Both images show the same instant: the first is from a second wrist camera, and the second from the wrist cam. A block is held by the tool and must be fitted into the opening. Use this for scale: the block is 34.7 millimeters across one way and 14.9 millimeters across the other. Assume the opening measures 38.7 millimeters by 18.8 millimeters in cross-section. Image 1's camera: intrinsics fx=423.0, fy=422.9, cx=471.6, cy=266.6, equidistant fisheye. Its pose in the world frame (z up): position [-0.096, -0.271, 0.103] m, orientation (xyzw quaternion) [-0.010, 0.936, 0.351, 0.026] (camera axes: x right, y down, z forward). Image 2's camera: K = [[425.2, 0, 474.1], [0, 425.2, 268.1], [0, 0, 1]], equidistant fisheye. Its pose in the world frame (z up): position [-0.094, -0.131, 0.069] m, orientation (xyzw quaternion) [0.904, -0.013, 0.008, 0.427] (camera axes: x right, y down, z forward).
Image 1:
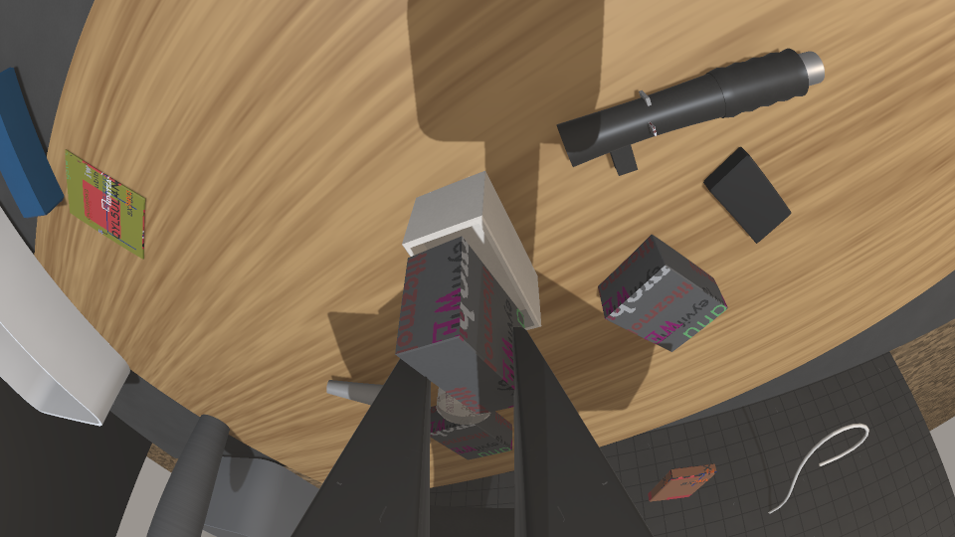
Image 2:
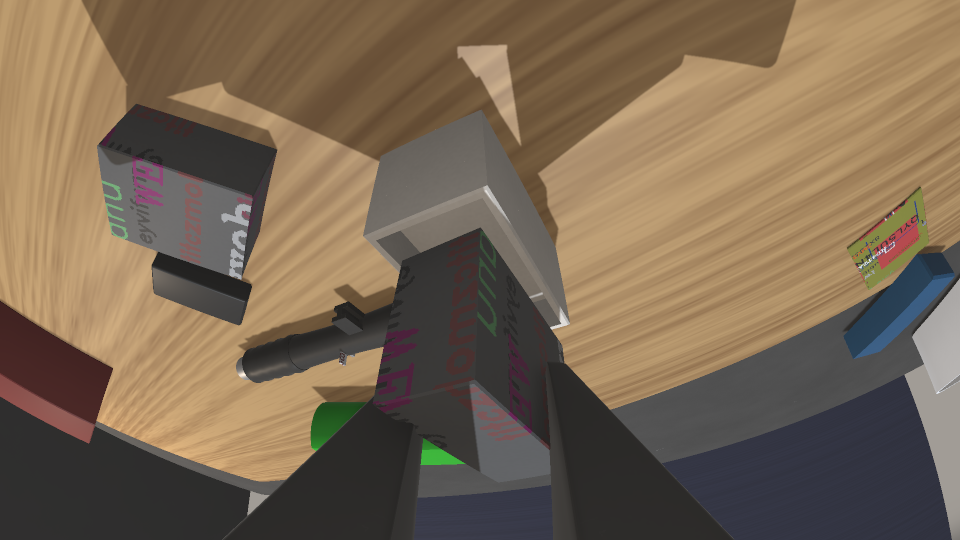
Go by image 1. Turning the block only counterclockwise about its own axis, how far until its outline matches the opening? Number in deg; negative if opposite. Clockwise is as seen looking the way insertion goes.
-3
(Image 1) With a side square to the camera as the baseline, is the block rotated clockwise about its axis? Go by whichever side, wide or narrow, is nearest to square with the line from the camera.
No
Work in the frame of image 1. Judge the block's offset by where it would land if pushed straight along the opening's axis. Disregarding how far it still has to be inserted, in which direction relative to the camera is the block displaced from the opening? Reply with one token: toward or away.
toward
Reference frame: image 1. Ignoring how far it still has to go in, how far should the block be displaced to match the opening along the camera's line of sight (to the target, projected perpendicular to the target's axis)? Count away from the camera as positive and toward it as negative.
+2.6 mm
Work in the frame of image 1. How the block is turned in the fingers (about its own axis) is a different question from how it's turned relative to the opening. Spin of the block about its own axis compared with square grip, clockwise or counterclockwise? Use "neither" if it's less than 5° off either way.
Counterclockwise
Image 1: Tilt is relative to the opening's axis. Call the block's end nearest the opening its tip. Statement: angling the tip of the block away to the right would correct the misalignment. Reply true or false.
true
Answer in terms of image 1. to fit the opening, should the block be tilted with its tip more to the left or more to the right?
right
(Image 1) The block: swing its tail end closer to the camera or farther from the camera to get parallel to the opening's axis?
Closer
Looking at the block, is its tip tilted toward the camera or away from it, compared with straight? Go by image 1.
toward
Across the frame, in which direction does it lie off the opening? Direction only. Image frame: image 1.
left
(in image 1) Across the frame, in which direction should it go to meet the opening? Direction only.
right
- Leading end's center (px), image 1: (470, 288)
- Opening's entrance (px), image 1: (477, 289)
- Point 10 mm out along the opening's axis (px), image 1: (475, 317)
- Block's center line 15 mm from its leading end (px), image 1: (470, 337)
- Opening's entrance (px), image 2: (481, 288)
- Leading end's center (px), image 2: (491, 307)
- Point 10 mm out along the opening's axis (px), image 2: (483, 335)
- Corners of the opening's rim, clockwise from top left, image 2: (375, 240), (482, 198), (561, 323), (480, 346)
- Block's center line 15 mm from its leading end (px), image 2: (490, 377)
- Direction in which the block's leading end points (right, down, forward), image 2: [0.03, -0.70, 0.72]
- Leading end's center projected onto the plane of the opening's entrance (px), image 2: (490, 296)
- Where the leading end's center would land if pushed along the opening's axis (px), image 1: (470, 282)
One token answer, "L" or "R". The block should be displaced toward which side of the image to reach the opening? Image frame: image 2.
L
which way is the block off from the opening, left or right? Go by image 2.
right
